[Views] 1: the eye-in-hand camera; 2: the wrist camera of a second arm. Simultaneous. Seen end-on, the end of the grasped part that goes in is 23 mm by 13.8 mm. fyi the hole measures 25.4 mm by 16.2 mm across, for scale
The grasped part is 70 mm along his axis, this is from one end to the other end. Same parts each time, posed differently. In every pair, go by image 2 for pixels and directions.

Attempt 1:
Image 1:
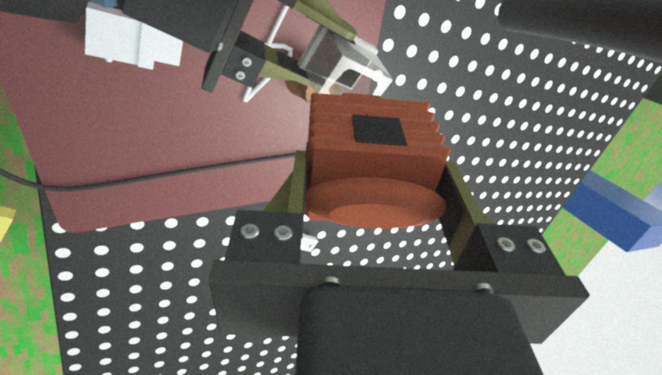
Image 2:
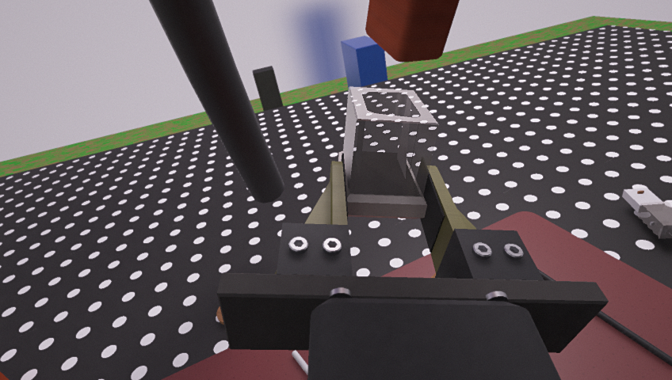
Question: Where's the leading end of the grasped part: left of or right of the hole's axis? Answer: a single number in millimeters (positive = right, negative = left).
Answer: 1

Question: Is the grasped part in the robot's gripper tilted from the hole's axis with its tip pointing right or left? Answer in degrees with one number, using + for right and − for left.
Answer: -4

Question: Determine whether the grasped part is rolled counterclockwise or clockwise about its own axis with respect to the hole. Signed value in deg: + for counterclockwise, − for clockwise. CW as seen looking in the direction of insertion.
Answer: 26

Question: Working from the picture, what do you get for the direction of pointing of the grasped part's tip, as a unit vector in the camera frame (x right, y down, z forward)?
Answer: [-0.08, 0.66, 0.75]

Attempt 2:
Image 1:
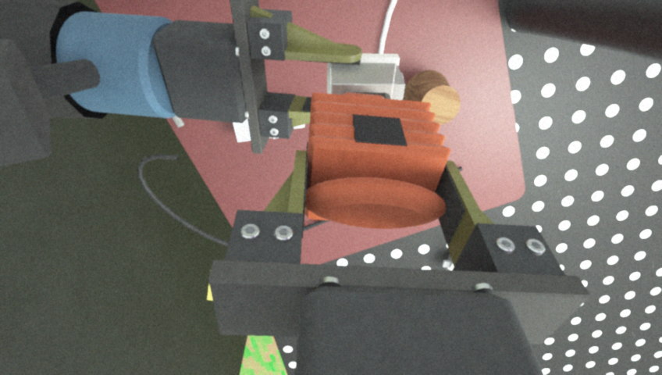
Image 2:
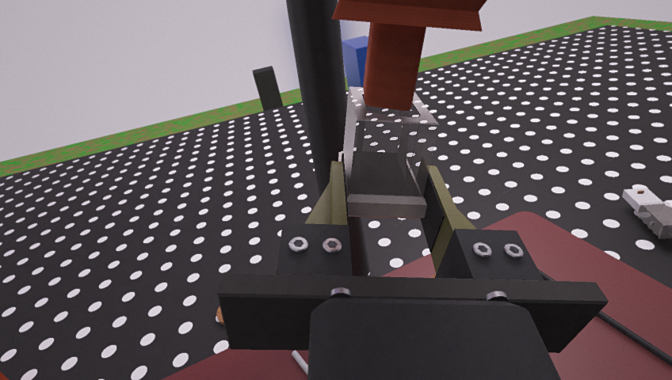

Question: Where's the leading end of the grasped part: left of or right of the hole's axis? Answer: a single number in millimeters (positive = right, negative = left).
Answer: -1

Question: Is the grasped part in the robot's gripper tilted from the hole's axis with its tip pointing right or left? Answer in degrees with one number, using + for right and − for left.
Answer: 0

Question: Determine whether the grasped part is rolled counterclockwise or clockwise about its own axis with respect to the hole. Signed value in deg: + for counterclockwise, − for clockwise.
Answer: -4

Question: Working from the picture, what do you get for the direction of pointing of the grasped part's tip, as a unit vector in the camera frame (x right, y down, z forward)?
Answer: [-0.07, 0.85, 0.53]

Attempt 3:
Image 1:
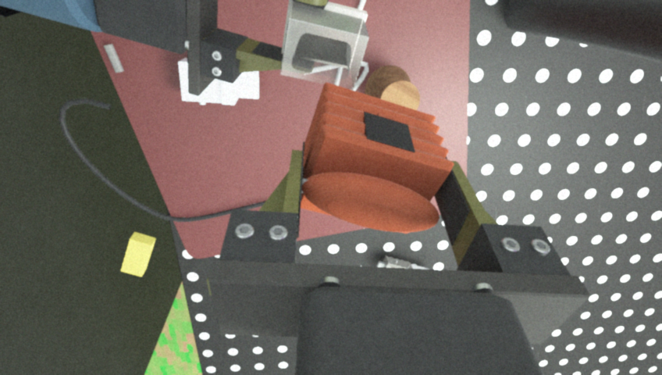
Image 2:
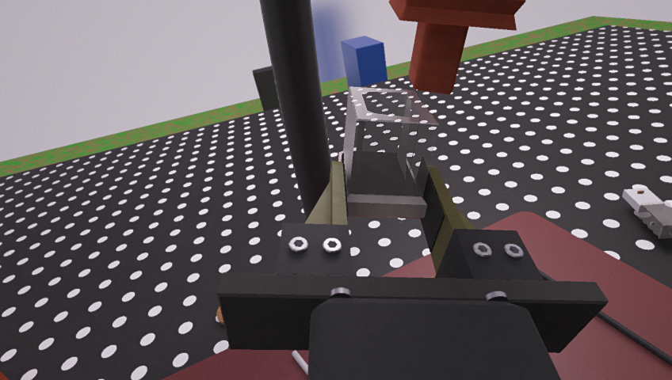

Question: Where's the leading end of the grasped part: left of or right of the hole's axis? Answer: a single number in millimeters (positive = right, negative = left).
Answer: 12

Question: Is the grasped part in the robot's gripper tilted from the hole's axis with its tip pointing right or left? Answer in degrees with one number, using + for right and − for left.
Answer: -1

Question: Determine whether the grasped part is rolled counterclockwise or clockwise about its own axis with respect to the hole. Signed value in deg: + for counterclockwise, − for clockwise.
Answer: -5

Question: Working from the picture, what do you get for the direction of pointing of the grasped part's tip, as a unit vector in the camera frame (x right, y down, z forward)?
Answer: [-0.07, 0.83, 0.55]

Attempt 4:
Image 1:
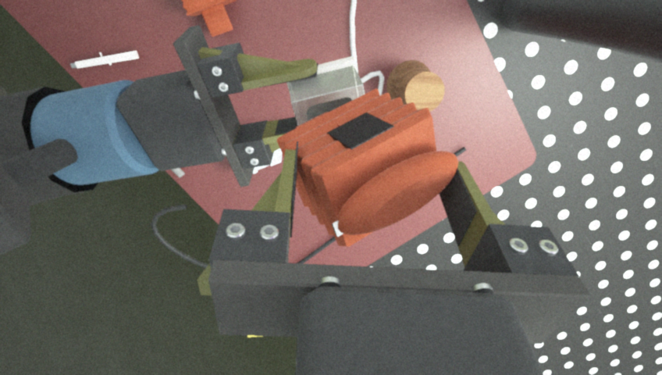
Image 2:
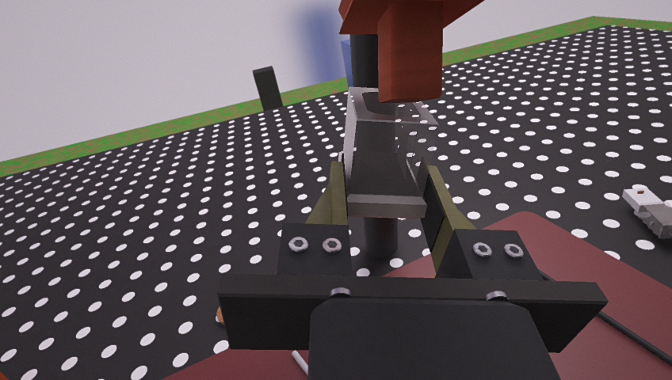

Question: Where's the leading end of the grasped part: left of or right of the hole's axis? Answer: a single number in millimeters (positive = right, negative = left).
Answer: 5

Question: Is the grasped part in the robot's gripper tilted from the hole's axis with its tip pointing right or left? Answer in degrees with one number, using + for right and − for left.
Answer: 9

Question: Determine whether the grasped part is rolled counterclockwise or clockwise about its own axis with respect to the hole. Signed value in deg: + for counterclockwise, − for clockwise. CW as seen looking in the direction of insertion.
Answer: 3

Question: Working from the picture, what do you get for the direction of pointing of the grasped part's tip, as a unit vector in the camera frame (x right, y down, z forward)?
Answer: [0.03, 0.98, 0.17]
